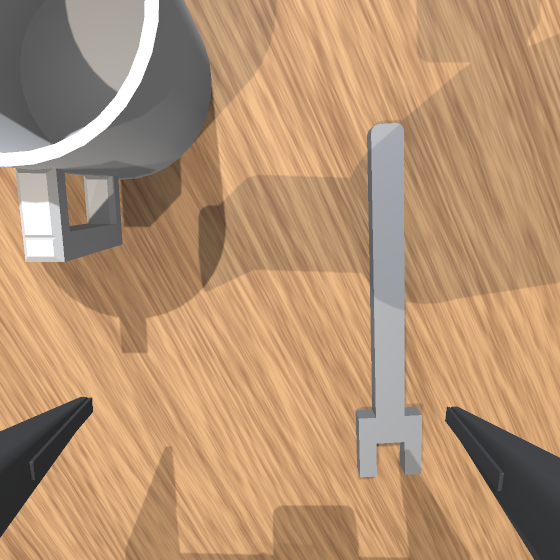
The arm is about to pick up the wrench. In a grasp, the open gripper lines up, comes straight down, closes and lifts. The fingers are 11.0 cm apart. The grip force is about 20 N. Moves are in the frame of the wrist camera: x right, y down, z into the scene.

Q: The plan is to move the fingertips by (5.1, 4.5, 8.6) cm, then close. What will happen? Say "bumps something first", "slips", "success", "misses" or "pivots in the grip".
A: success
